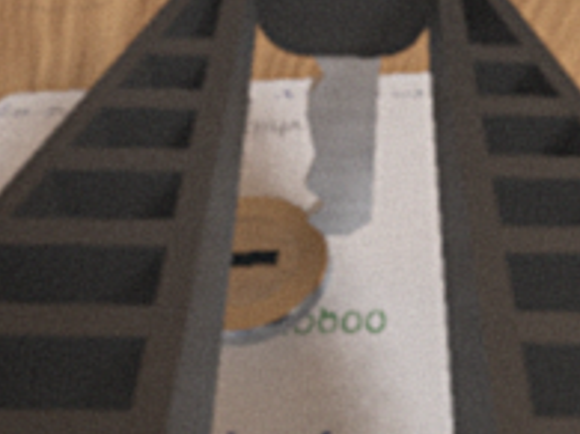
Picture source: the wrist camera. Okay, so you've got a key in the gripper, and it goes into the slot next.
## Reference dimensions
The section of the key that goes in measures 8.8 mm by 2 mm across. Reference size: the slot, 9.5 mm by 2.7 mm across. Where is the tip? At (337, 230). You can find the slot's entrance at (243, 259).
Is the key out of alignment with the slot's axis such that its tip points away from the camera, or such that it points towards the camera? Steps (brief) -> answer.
Tip at (337, 230)
30 mm back along its center line: (341, 54)
If it were straight, that would be at (305, 54)
The difference has a component of 6.8 px towards the camera
At about 5.58 px/mm, that's 6.8 / 5.58 = 1.2 mm
Its back end leans asin(1.2 / 30) = 2° that way, so its tip points away from the camera
Final answer: away
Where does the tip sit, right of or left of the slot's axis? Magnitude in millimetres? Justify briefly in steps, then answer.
Tip at (337, 230), slot at (243, 259)
Gap along the axis ≈ 2.9 mm
Pushed straight in, it lands at (340, 245)
Its miss has a component of 97.5 px right
Scale that way ≈ 7.62 px/mm
Offset = 97.5 / 7.62 = 12.8 mm
Final answer: 12.8 mm right
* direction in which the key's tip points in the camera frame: [-0.03, 0.81, 0.58]
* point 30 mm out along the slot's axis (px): (197, 89)
